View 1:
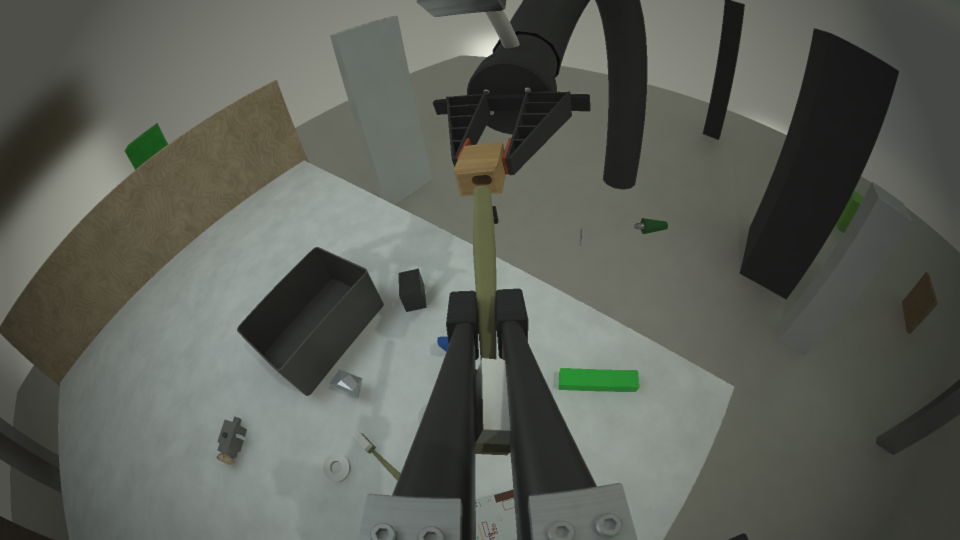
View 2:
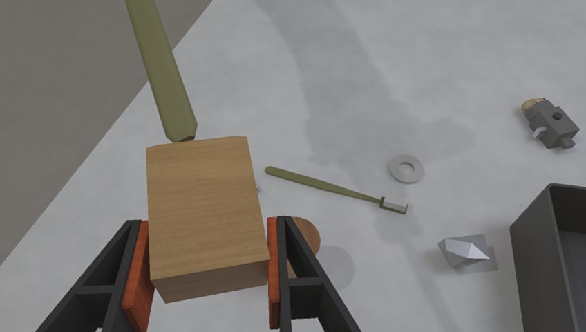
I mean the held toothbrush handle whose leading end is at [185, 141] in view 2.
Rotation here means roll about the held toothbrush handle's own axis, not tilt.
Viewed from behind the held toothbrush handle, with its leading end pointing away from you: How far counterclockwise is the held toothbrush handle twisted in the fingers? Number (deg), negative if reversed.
-14

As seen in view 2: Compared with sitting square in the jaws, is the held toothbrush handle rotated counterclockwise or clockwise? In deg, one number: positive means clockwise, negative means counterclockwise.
-14
